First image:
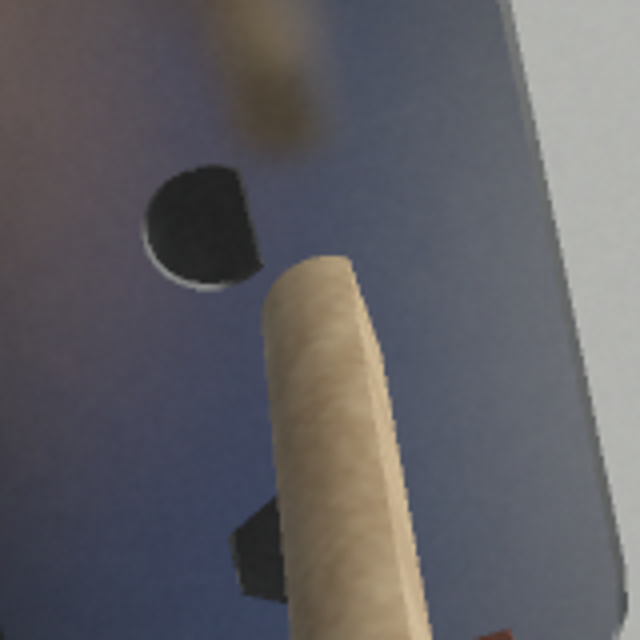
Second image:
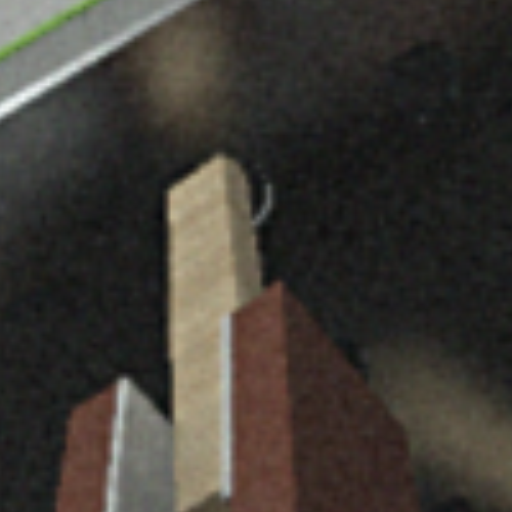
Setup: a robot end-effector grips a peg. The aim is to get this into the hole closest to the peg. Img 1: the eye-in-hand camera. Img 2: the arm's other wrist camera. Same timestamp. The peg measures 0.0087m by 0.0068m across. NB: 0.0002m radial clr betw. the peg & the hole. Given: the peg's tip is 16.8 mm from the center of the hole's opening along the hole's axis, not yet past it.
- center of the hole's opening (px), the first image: (211, 227)
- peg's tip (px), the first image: (328, 317)
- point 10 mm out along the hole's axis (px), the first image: (219, 292)
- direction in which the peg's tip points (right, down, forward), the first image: [-0.10, -0.30, 0.95]
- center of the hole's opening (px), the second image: (231, 194)
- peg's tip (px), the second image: (208, 190)
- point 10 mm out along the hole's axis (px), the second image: (236, 219)
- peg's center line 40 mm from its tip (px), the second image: (220, 338)
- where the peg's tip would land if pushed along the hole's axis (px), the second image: (202, 149)
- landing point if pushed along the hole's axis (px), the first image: (305, 206)

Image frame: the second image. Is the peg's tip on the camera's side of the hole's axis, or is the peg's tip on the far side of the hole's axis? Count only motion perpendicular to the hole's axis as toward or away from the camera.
camera's side

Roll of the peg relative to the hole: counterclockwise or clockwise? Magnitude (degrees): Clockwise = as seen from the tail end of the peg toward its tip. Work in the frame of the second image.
counterclockwise, 6°

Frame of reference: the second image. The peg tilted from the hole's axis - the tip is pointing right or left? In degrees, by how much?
right, 1°

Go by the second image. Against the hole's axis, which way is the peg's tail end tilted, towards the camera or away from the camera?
away

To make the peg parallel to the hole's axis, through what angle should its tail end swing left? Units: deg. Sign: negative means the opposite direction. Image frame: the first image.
-2

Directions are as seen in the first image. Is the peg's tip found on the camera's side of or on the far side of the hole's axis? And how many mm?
0 mm
